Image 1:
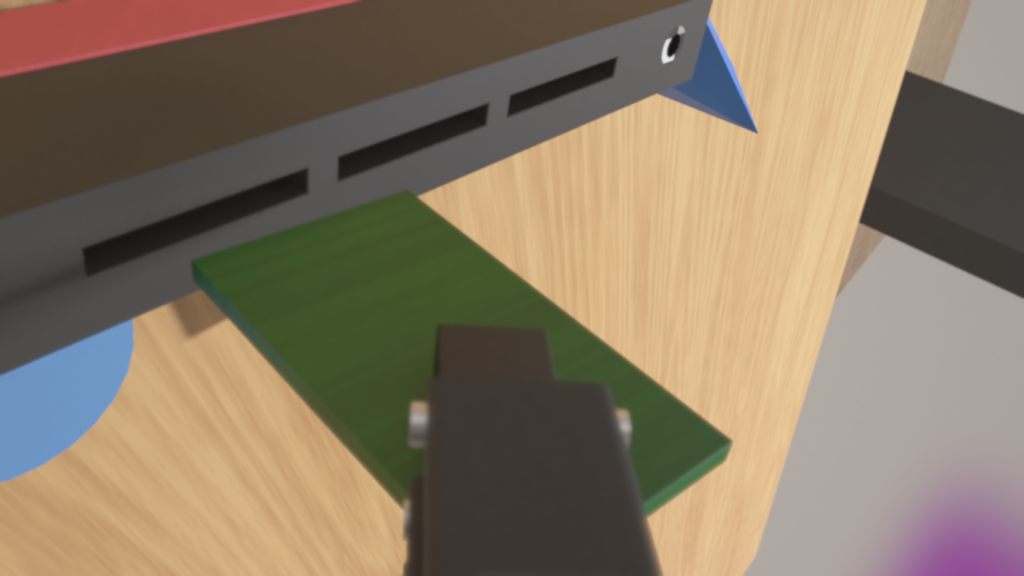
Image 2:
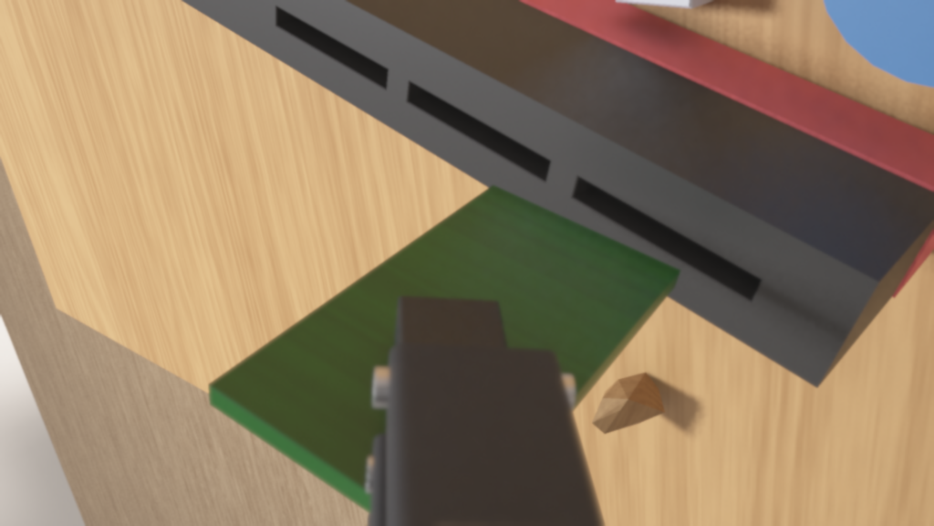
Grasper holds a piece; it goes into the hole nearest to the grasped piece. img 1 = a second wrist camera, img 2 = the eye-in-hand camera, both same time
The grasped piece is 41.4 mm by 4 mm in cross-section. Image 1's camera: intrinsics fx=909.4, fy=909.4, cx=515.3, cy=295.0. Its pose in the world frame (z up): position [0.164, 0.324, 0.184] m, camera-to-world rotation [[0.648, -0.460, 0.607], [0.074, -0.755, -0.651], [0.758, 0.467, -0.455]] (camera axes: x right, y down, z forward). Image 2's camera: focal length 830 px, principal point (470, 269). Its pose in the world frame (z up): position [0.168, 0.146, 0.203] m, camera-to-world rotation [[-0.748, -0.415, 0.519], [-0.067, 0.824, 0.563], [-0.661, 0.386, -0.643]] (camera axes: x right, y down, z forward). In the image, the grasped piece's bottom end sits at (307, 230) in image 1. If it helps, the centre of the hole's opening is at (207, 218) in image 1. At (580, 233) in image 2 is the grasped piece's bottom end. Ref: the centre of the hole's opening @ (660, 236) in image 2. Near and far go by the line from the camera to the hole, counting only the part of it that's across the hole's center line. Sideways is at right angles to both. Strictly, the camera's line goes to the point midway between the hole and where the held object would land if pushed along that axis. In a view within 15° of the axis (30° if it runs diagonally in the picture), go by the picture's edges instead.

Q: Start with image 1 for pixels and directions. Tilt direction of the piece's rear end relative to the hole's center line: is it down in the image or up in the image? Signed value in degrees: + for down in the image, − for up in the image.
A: 6
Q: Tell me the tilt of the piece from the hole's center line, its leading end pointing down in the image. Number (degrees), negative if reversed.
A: -6
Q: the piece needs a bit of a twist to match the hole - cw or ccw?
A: cw
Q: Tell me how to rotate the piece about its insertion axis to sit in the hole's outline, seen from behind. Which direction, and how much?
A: Clockwise, 2 degrees
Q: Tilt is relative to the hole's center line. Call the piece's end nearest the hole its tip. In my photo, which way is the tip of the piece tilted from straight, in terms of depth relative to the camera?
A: Away from the camera
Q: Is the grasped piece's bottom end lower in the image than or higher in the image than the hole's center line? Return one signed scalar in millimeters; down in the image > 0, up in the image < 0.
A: -8
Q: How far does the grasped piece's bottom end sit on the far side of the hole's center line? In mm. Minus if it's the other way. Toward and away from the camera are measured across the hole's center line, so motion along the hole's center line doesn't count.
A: 7
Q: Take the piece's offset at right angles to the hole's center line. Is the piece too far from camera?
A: Yes
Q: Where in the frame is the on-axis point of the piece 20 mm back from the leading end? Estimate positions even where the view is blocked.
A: (375, 292)
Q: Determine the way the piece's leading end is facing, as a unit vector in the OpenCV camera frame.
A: [-0.66, -0.52, 0.54]
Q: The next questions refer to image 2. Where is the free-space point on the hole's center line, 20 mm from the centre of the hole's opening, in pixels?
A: (604, 275)
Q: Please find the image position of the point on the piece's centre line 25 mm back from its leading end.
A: (515, 292)
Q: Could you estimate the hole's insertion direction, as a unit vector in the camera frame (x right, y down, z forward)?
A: [0.66, -0.39, 0.64]
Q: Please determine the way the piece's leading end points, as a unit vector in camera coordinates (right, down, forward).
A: [0.55, -0.44, 0.71]
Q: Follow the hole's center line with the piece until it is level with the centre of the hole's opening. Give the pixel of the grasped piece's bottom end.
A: (616, 211)
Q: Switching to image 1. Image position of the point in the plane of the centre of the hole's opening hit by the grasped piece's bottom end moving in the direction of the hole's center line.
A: (259, 199)
